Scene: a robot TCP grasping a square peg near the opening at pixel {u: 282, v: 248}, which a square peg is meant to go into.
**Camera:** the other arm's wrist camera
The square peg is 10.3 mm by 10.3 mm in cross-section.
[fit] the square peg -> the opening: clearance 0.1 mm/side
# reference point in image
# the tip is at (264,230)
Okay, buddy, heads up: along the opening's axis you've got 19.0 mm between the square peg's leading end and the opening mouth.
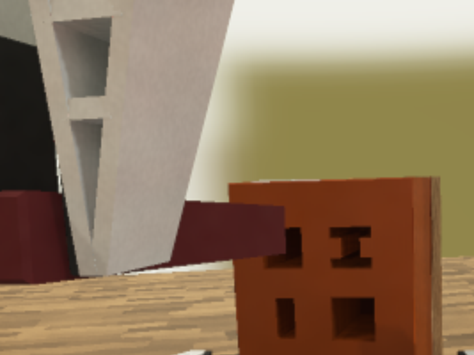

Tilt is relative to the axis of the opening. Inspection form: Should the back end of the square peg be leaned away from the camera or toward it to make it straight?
The back end should be leaned 2° toward the camera.
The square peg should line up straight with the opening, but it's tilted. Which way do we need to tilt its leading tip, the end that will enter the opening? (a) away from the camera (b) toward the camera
a
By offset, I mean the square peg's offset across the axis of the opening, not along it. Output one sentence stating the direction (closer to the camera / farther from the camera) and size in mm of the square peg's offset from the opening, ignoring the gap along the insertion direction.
The square peg is 4.2 mm closer to the camera.
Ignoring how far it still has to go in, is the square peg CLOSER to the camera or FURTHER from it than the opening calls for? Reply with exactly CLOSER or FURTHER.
CLOSER
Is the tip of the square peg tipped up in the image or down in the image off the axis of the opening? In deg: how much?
4° down
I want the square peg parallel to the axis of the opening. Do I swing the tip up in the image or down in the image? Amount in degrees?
4° up
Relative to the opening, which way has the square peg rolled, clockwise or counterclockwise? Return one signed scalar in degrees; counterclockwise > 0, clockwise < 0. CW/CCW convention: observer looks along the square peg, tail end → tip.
0
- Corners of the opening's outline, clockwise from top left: (261,228), (301,227), (303,269), (263,269)
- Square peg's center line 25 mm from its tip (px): (207,231)
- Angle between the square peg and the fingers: 87°
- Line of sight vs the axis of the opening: 20°
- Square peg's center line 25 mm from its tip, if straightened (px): (215,240)
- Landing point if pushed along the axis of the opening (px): (292,224)
